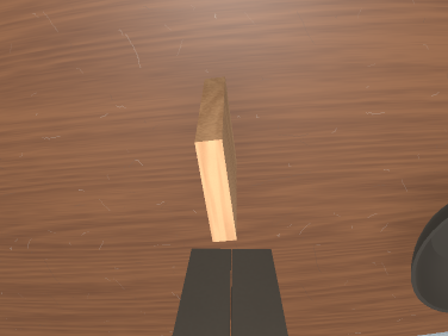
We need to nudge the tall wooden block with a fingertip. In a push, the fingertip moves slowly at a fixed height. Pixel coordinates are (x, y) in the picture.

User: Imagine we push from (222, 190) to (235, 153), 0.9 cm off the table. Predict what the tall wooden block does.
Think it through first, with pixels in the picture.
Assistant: In the picture, it goes mostly up.
The center of mass is at (219, 153). Projected to the push's height, it's at (220, 128).
The push's line passes right of the center of mass.
Pushing up, right of the center of mass, turns it counterclockwise.
Answer: It slides, and turns counterclockwise by about 10° (seen from above).
